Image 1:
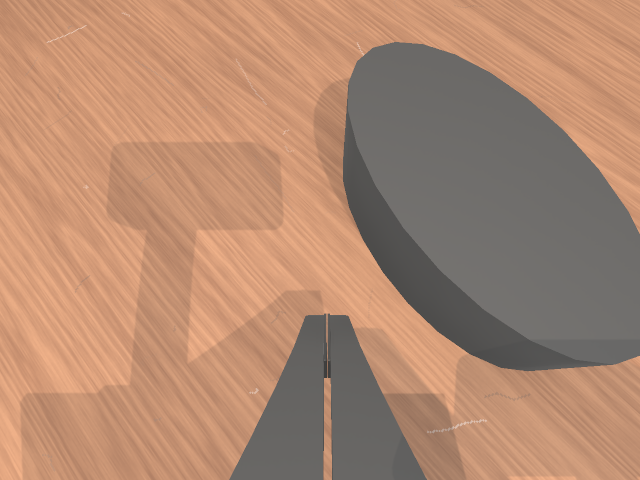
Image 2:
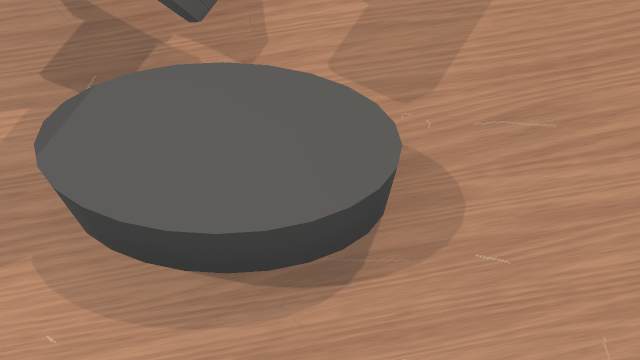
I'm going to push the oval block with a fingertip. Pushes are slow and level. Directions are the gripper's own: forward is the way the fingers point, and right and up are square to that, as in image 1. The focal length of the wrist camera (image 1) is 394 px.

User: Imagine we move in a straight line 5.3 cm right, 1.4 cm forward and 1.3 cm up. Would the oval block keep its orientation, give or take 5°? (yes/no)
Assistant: no
